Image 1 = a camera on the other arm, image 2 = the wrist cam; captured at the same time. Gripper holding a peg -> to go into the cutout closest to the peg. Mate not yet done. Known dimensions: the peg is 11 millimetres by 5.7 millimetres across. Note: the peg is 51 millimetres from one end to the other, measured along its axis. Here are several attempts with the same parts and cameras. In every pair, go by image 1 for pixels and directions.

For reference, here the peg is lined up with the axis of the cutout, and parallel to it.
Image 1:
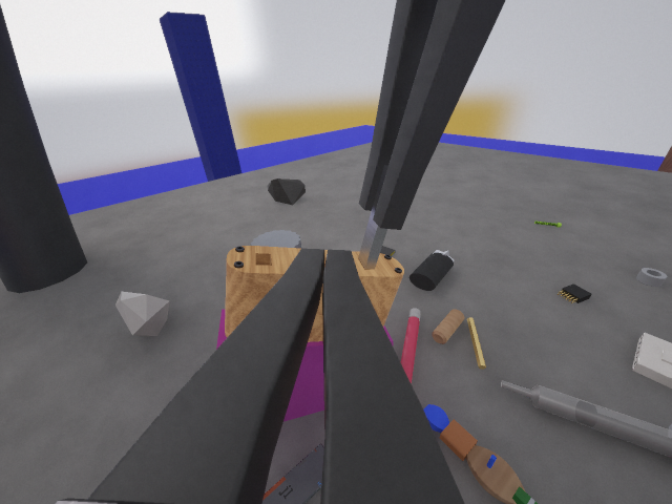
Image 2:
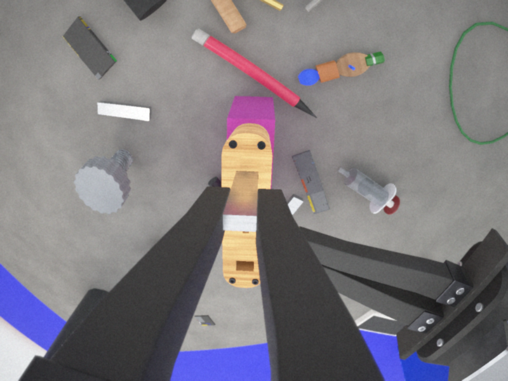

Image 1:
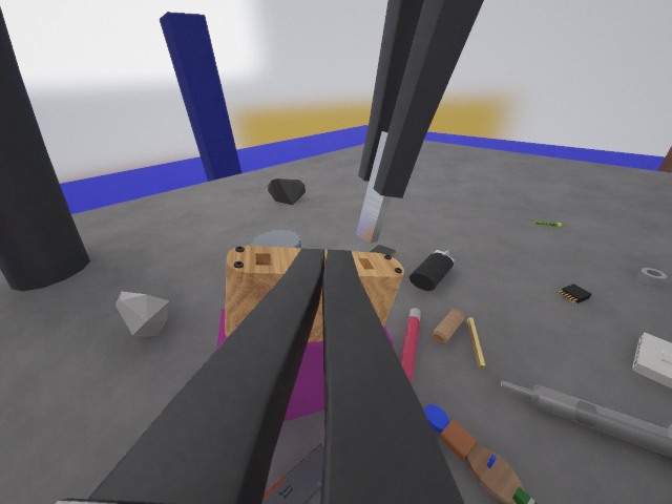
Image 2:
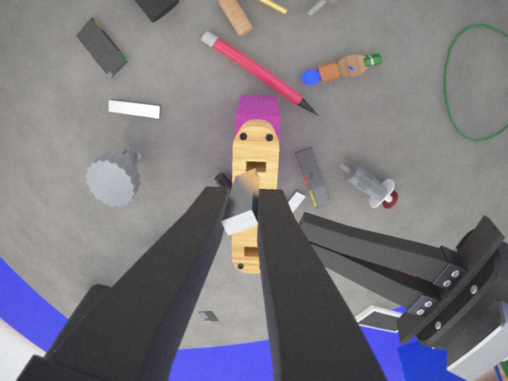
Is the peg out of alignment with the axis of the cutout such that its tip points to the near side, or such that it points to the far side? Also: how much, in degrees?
0°
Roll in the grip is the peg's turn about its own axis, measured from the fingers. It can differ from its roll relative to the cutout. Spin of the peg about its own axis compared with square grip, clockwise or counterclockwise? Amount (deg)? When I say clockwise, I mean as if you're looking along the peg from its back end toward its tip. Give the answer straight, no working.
25° counterclockwise
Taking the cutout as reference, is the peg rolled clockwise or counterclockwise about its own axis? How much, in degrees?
25° counterclockwise
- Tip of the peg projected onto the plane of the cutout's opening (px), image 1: (360, 259)
